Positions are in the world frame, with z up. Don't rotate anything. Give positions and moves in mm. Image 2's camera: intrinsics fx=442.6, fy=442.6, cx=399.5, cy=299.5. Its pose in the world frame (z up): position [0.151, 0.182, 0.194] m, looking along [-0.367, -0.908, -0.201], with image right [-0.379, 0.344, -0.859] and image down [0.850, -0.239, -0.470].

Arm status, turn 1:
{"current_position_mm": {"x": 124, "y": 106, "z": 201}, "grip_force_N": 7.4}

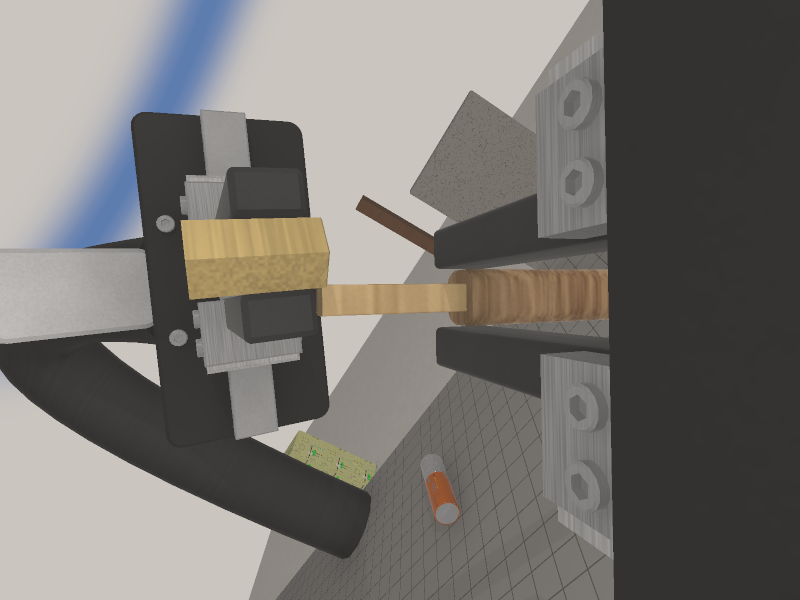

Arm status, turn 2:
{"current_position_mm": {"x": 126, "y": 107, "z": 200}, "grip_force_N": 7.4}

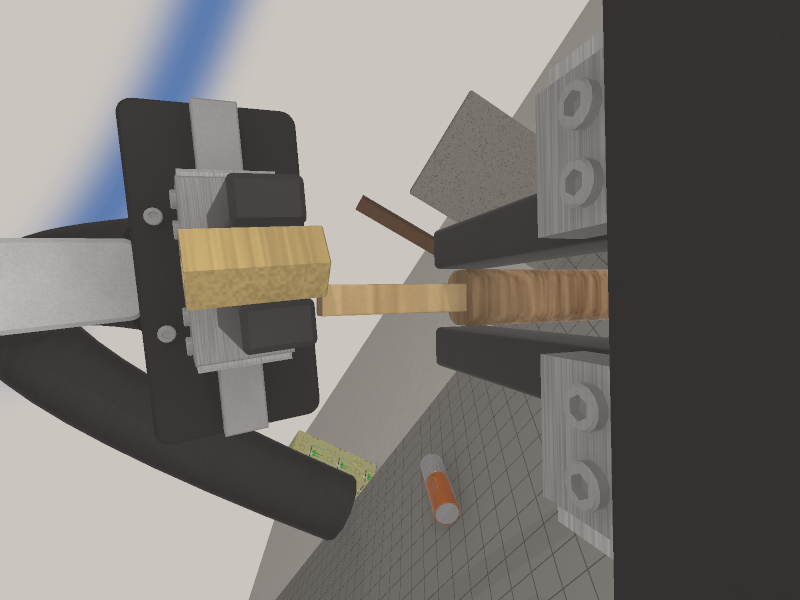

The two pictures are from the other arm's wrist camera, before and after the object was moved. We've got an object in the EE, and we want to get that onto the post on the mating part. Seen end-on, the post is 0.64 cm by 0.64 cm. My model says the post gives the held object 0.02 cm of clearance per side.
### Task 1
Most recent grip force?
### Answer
7.4 N

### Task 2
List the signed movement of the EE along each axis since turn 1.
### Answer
{"x": 2, "y": 1, "z": -1}
